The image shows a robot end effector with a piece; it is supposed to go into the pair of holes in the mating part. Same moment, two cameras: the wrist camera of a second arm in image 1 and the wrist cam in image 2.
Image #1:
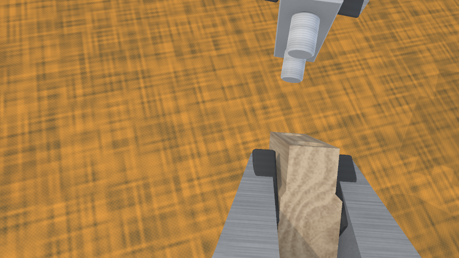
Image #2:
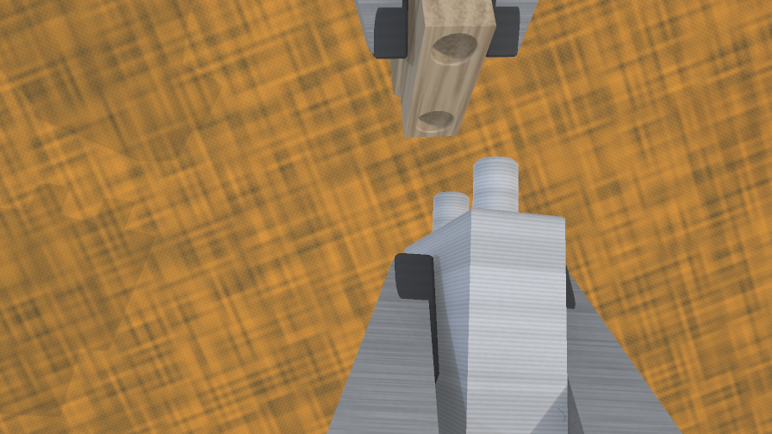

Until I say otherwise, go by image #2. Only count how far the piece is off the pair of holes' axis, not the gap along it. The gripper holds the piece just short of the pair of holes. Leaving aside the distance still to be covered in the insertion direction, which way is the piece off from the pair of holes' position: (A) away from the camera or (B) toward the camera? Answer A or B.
A
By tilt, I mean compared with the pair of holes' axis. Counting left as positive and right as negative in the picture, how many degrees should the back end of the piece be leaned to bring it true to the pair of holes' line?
-9°
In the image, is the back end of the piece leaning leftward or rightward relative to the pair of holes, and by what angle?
Leftward, 9°
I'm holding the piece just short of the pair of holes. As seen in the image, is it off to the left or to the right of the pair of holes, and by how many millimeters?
To the right, 3.0 mm
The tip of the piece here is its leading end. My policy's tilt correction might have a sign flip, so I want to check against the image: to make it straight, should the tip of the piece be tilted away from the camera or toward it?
The tip should be tilted away from the camera.
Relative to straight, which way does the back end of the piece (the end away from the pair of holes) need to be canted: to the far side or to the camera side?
Camera side
